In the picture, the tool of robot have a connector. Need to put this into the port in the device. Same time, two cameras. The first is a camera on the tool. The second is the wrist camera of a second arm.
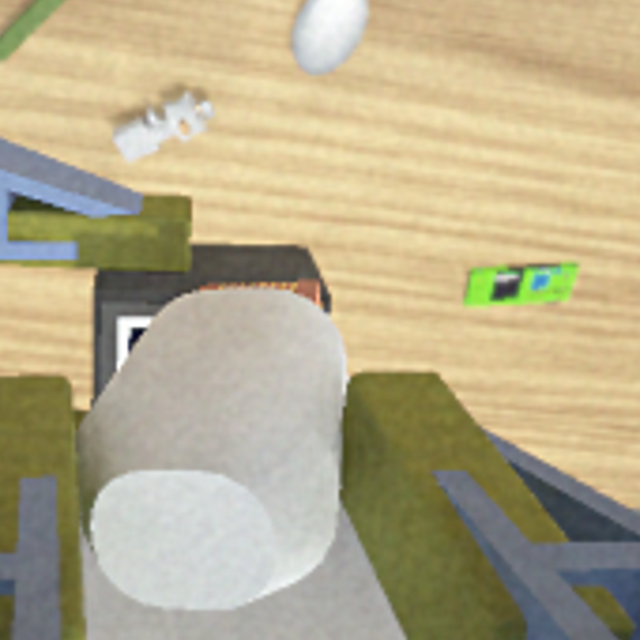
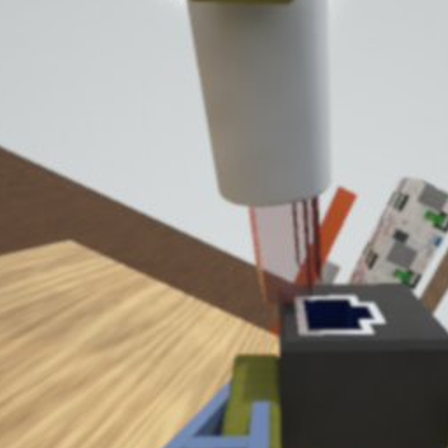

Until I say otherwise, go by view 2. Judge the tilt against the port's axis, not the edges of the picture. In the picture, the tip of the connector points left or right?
right
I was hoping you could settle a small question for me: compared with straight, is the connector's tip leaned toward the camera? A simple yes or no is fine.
No
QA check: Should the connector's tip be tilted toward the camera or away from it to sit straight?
The tip should be tilted 13° toward the camera.
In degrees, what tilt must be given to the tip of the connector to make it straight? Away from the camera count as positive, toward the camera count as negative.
-13°
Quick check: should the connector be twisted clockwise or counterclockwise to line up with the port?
clockwise
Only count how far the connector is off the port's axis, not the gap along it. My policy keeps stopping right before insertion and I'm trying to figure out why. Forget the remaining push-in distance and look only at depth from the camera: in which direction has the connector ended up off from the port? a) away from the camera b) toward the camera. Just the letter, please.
a
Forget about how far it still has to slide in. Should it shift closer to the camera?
Yes
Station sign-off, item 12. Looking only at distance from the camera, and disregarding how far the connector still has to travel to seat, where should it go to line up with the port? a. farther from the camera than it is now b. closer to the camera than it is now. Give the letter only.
b
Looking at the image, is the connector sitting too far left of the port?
Yes
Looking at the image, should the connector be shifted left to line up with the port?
No
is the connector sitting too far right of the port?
no
